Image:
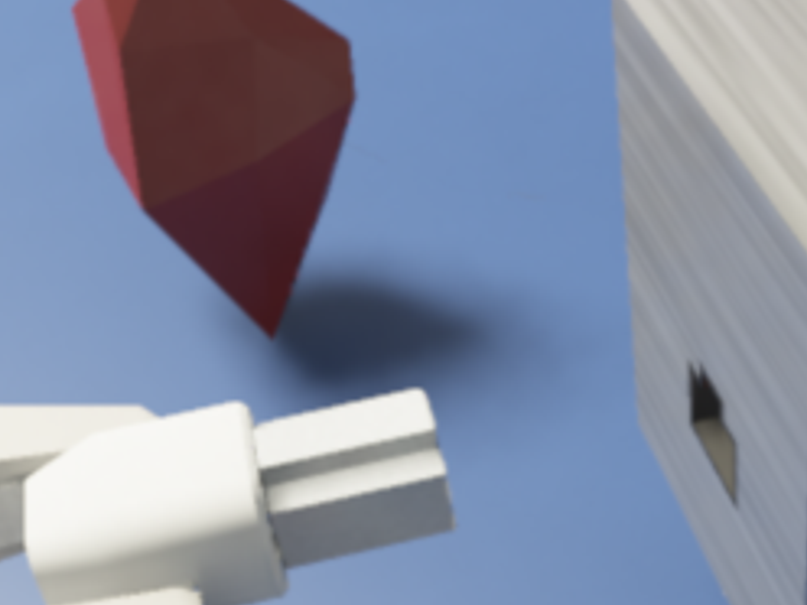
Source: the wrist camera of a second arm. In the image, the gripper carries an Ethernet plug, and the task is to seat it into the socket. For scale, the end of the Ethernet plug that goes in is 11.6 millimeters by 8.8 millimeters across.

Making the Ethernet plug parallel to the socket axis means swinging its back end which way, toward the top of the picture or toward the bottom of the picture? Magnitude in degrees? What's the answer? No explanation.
Down, 1.0°
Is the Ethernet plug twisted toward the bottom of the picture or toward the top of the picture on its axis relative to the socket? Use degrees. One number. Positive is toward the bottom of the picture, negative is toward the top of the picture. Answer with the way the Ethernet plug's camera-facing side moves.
0.0
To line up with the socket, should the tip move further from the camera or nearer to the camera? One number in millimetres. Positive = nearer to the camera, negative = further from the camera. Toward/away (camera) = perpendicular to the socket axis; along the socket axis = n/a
-7.6
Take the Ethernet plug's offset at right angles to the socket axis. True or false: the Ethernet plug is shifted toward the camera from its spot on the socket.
True
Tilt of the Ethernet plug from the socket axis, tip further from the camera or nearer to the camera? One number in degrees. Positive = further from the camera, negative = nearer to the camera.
-2.1
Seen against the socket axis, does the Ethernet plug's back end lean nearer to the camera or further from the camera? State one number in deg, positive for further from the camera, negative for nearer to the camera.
2.1
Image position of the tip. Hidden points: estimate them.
[439, 458]
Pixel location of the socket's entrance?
[712, 433]
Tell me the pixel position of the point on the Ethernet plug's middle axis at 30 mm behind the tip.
[91, 537]
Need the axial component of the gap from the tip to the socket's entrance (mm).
26.1 mm
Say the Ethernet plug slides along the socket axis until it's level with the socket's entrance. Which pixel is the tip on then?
[723, 389]
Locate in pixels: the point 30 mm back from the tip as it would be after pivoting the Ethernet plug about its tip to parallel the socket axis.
[91, 543]
